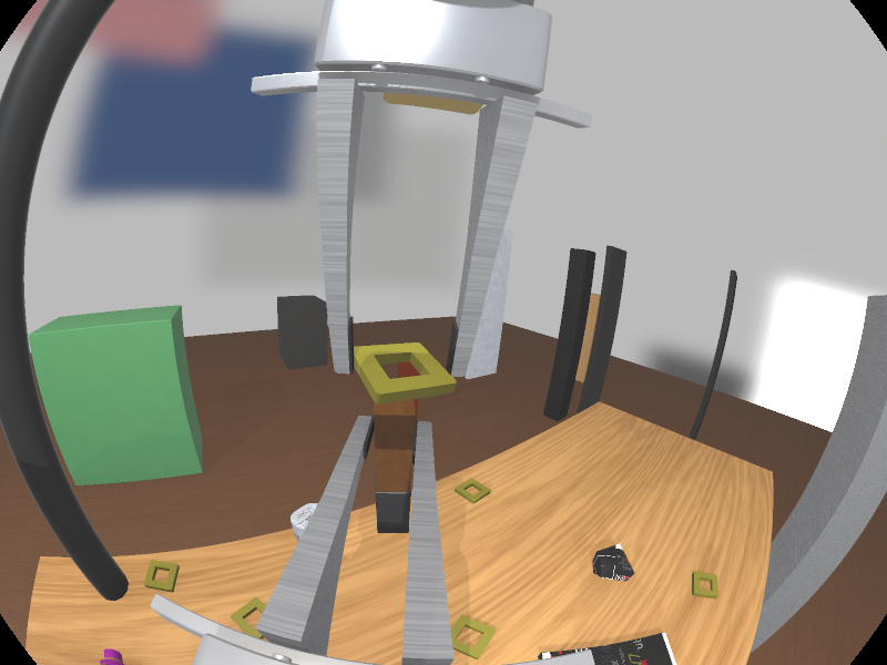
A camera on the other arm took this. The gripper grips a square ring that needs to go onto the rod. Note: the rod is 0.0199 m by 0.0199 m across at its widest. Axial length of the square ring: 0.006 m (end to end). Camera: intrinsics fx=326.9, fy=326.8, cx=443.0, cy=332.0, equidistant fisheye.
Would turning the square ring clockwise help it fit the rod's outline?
Yes.

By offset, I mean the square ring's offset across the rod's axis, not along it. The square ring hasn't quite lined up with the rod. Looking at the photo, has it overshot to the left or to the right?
It has overshot to the right.

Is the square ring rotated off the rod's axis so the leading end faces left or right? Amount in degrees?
6° left

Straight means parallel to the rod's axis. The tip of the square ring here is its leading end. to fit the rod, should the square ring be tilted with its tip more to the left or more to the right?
right

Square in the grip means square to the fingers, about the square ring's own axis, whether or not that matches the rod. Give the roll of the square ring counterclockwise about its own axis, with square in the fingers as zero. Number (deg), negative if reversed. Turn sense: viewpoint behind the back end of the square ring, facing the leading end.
+23

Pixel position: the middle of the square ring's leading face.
(399, 374)

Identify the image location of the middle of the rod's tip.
(394, 402)

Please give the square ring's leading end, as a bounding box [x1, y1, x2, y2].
[348, 351, 455, 405]

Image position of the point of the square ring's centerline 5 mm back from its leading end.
(401, 365)

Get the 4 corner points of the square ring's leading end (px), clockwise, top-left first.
(348, 356), (417, 351), (455, 392), (375, 405)

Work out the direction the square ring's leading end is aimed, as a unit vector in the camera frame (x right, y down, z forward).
[-0.21, 0.89, 0.40]

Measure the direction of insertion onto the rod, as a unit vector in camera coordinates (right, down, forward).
[-0.11, 0.90, 0.41]

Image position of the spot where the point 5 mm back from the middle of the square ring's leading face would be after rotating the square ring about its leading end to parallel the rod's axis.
(400, 365)

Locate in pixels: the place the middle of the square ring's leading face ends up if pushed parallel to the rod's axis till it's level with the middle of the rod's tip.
(398, 401)

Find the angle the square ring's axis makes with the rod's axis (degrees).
6
